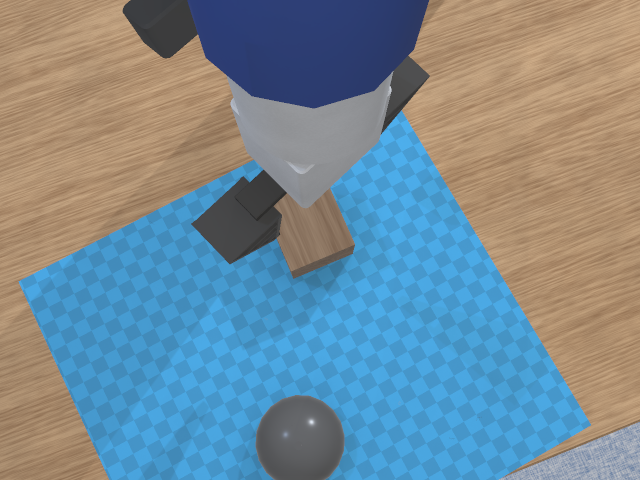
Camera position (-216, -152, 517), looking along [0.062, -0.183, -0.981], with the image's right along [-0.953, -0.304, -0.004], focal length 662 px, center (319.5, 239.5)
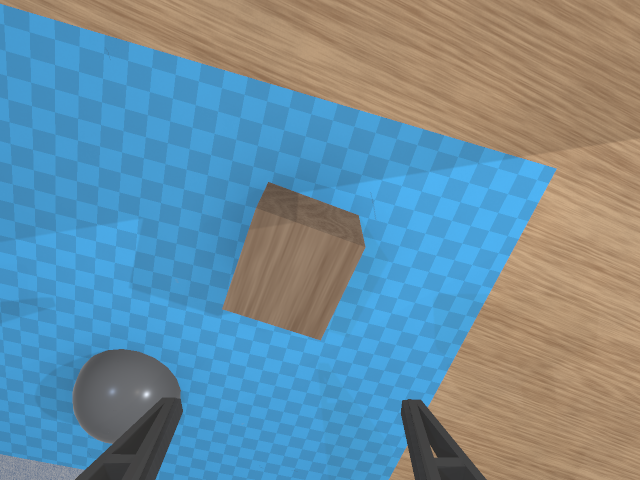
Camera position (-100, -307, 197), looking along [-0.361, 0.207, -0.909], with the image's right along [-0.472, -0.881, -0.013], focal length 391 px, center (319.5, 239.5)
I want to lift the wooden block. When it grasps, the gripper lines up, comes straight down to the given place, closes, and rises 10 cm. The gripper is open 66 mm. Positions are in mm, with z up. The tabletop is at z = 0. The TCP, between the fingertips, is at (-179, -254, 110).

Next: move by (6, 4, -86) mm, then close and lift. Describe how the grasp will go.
It's held firmly, and lifts cleanly.

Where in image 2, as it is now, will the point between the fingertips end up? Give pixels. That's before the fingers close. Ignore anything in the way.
(291, 261)

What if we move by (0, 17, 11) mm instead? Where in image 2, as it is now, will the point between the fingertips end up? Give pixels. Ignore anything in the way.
(237, 456)

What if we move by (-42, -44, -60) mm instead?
(431, 325)
